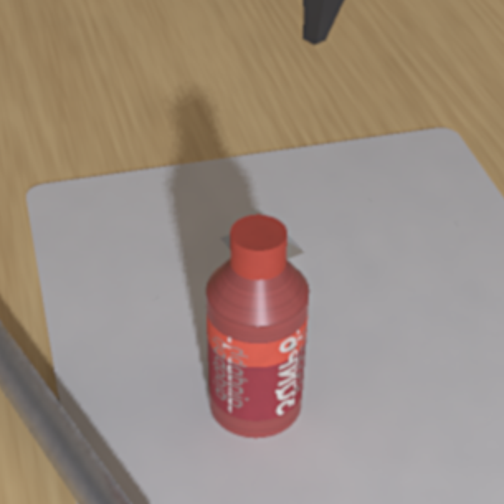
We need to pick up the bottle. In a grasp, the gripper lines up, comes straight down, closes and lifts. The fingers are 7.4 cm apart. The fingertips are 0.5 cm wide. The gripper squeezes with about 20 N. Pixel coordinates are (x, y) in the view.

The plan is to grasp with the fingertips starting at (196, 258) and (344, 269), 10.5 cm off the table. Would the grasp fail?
No
